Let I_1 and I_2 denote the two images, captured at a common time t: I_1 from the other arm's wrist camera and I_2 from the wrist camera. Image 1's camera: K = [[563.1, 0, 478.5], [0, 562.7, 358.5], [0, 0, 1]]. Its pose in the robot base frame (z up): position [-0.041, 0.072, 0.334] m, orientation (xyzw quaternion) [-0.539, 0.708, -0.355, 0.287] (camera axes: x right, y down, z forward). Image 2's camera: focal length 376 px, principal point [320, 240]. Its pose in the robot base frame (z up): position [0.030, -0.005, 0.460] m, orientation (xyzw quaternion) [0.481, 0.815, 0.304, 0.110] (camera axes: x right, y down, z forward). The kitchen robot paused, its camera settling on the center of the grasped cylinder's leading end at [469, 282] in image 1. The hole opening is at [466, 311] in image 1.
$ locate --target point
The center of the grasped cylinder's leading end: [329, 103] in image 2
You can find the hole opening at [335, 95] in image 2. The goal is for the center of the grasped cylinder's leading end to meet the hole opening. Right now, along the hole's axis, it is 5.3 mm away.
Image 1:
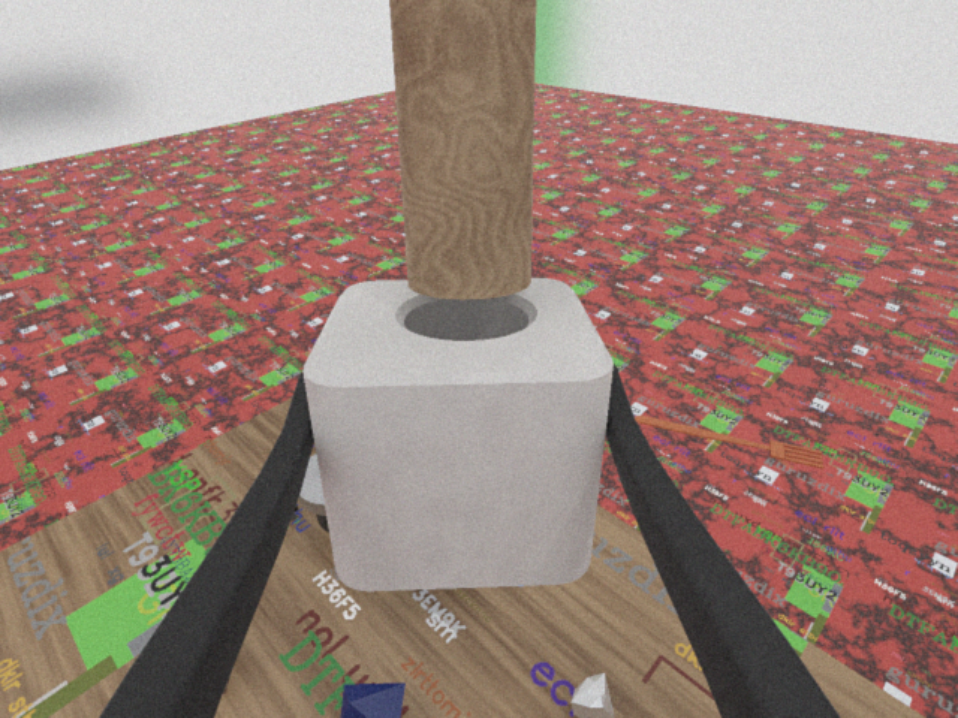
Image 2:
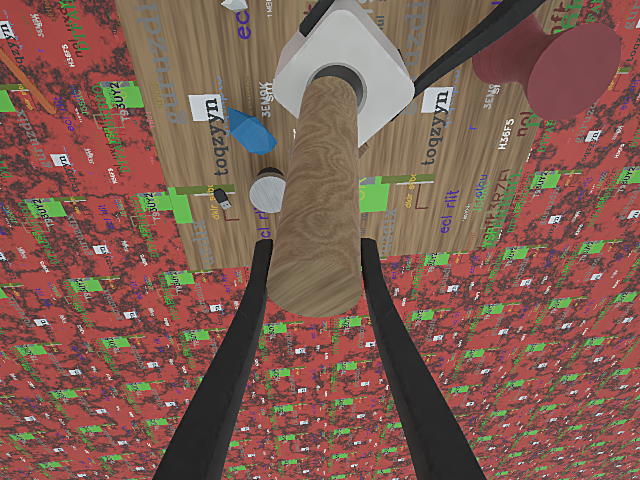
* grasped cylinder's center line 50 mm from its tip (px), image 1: [463, 19]
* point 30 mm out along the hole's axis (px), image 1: [464, 167]
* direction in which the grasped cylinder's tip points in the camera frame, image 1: [0.02, 0.92, 0.38]
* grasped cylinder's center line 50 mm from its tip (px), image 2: [324, 163]
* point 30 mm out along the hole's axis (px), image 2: [337, 122]
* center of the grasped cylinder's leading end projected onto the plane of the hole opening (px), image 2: [329, 99]
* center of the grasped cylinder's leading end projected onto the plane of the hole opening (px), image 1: [469, 304]

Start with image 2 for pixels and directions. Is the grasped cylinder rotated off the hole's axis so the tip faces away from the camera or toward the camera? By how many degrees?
toward, 3 degrees

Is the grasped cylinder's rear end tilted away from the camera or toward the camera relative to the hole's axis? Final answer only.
away

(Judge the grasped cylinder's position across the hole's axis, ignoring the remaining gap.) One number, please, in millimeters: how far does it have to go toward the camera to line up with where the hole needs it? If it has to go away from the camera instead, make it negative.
+2.0 mm

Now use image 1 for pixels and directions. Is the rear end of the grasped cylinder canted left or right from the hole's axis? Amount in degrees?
left, 1 degree

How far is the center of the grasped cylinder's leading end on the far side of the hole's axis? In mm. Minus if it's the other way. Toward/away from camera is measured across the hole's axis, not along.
3.8

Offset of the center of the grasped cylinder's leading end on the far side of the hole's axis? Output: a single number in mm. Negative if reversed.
3.8
